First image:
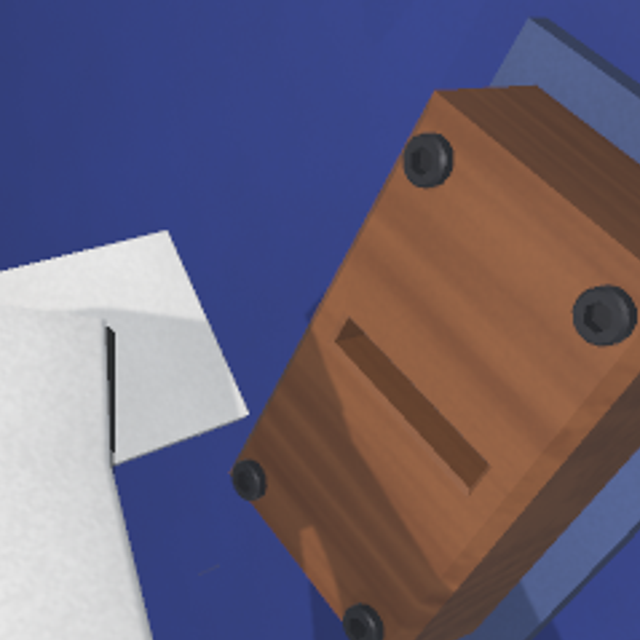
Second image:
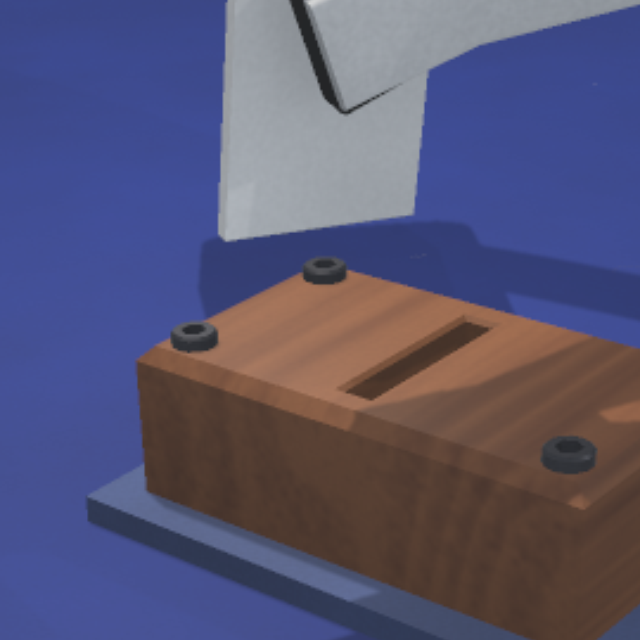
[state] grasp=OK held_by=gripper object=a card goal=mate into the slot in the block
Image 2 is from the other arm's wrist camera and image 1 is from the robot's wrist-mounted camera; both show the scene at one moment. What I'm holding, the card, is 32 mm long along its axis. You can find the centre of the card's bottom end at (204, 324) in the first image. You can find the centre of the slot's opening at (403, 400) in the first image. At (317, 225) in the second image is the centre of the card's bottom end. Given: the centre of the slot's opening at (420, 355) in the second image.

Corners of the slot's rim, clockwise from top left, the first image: (345, 317), (485, 466), (466, 490), (331, 342)
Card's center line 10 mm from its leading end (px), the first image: (135, 345)
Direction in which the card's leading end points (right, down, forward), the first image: [0.83, -0.27, 0.49]
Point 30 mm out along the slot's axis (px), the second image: (420, 121)
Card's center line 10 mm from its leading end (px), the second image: (323, 142)
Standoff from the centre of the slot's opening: 21.6 mm
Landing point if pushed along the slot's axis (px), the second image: (321, 395)
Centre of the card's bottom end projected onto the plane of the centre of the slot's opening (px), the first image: (333, 298)
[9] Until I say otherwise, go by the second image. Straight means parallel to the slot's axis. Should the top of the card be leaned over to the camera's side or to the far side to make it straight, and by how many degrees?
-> To the far side, 2.5 degrees.
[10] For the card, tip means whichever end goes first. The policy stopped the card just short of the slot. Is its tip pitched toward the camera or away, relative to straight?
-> Its tip is pitched away from the camera.
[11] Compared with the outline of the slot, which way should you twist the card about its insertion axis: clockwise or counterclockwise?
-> Twist it counterclockwise.
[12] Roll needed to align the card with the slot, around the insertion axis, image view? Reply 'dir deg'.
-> ccw 25.4
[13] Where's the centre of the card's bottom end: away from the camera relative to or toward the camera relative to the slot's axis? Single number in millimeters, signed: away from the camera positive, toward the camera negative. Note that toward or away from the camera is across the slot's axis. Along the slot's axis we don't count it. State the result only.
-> -10.9
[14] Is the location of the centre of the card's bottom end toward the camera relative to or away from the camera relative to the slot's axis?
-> Toward
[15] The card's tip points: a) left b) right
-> a
